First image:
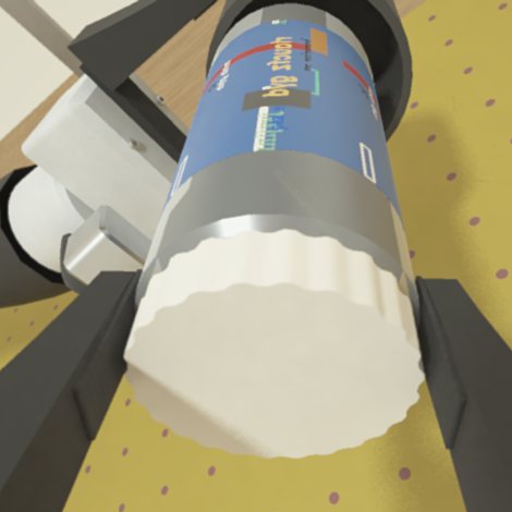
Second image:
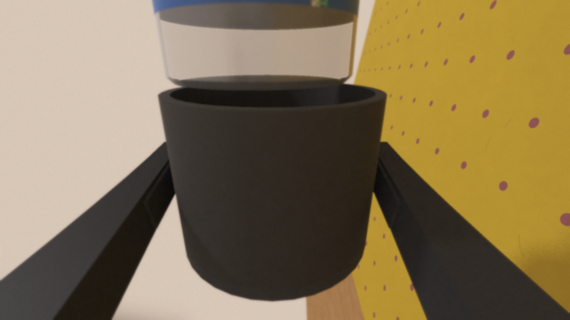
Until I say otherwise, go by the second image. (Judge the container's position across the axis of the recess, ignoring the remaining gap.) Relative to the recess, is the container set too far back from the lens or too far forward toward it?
Too far forward toward the lens, 4.5 mm.
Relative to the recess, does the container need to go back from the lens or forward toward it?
Back from the lens, 4.5 mm.
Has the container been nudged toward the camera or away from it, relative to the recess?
Toward it
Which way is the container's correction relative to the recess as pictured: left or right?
Right
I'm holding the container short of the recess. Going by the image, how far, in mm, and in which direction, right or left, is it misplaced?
4.0 mm, left
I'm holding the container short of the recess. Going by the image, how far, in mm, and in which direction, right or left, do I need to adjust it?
4.0 mm, right
